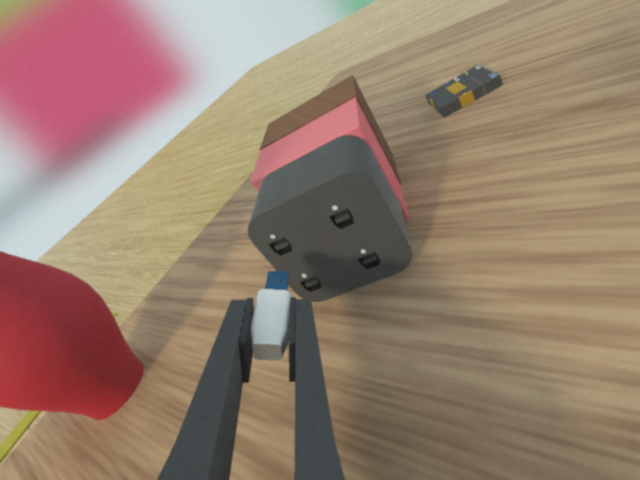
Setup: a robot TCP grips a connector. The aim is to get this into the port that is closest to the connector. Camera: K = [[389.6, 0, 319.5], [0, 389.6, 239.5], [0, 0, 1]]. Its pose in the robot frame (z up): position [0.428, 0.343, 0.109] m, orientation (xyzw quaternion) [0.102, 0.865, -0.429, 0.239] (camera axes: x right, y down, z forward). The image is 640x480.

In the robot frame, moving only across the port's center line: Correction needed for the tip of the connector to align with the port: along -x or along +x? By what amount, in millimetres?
1.0 mm +x
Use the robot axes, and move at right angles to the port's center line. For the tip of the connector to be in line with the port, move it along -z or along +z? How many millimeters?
0.2 mm +z
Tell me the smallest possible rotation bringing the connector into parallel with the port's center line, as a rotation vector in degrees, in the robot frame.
[1, 0, 0]
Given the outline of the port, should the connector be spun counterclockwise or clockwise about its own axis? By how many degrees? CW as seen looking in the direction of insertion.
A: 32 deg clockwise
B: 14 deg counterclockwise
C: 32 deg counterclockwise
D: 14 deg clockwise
C
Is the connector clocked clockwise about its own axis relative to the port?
Yes
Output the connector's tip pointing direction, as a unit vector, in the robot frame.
[0.00, -1.00, 0.01]
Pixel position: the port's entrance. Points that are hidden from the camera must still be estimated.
(281, 247)
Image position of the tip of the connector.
(278, 277)
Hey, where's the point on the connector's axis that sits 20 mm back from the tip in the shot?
(272, 316)
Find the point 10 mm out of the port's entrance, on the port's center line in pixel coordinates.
(279, 262)
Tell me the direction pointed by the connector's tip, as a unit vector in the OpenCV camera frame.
[0.02, -0.62, 0.78]
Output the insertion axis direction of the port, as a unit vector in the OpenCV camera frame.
[0.03, -0.61, 0.79]
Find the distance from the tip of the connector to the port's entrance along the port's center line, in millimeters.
19.6
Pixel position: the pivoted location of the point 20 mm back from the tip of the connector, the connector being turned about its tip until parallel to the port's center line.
(272, 316)
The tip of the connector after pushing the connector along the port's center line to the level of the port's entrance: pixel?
(283, 246)
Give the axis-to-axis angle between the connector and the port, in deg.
1
